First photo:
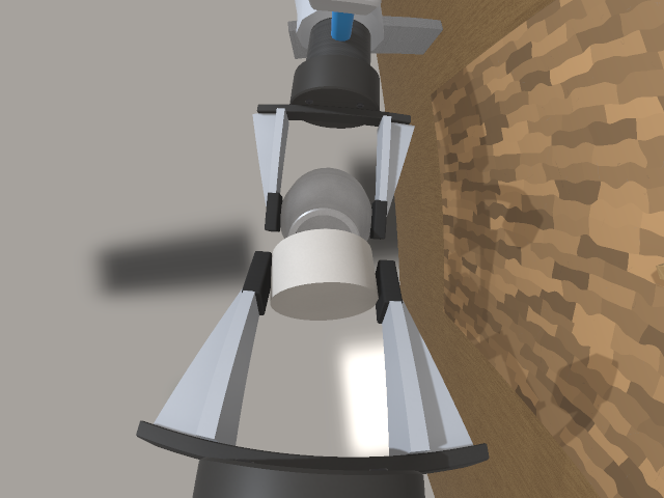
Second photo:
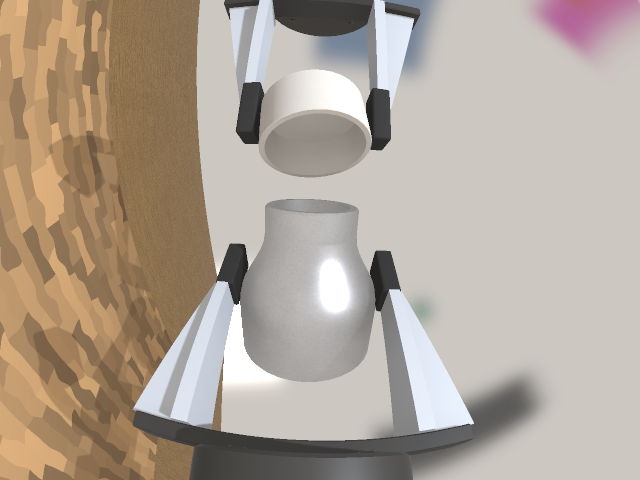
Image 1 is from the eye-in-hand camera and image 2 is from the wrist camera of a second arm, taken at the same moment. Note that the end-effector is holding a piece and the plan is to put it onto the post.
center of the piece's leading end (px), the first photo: (322, 257)
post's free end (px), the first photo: (323, 243)
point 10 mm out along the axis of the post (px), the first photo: (323, 251)
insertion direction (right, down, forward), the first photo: [0.01, -0.41, 0.91]
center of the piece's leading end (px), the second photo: (315, 148)
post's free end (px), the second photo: (312, 205)
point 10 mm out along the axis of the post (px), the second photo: (313, 182)
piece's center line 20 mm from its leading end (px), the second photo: (312, 114)
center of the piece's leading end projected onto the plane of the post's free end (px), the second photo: (312, 206)
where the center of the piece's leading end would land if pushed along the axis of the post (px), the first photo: (323, 238)

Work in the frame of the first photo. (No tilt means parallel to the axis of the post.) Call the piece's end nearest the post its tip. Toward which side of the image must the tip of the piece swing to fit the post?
Right

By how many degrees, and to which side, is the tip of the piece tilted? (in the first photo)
7° to the left

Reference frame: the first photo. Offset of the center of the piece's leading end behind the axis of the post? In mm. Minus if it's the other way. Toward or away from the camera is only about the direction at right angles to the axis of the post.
-3.4

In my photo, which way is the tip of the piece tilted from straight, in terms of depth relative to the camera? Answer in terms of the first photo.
Toward the camera
